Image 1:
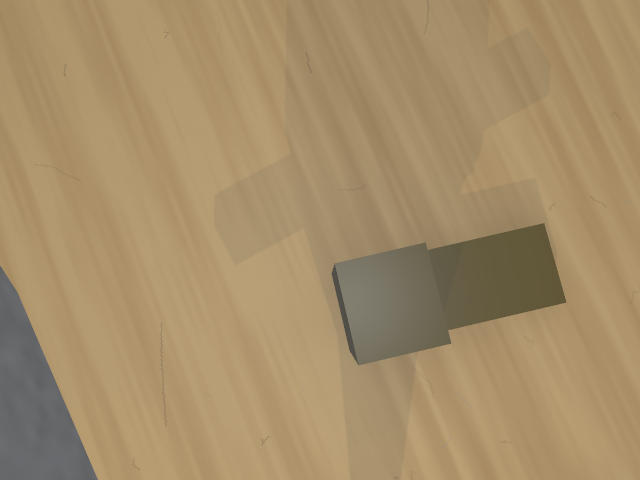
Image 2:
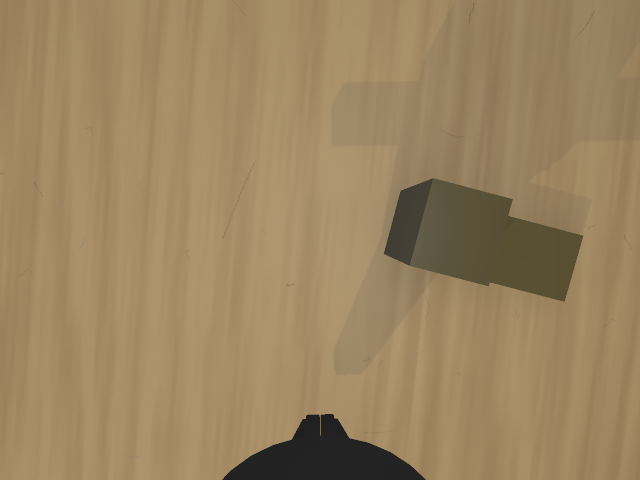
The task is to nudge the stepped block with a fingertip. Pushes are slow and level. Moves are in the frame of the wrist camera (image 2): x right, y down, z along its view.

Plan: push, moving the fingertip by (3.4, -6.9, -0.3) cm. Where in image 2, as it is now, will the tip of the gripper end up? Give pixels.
(409, 249)

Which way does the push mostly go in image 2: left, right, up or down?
up

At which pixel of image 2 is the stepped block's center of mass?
(459, 237)

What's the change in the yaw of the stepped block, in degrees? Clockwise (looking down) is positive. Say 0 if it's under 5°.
8

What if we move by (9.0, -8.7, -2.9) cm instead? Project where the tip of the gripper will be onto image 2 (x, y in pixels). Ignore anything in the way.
(604, 195)

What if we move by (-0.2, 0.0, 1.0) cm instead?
(314, 416)

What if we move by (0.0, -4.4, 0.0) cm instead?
(320, 313)
